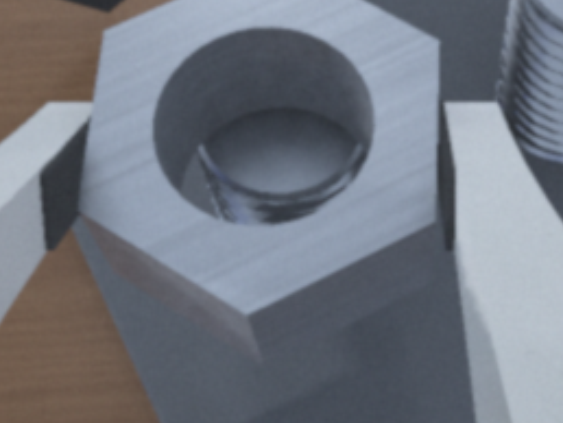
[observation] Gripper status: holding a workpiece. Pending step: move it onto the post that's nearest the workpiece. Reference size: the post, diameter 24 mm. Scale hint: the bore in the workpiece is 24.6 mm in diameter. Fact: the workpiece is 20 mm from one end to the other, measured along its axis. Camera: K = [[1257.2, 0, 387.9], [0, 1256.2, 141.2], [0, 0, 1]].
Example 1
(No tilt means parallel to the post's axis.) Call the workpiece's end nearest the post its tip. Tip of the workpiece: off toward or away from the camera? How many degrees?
Toward, 2°

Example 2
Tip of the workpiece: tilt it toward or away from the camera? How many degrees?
Away, 2°

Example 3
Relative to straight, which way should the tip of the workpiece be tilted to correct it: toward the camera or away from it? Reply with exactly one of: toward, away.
away

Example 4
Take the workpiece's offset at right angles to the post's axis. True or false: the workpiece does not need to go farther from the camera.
False

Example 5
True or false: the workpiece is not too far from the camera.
True

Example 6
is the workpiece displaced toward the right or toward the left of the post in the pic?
toward the left

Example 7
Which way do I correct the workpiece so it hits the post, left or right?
right

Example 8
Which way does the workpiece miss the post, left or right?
left
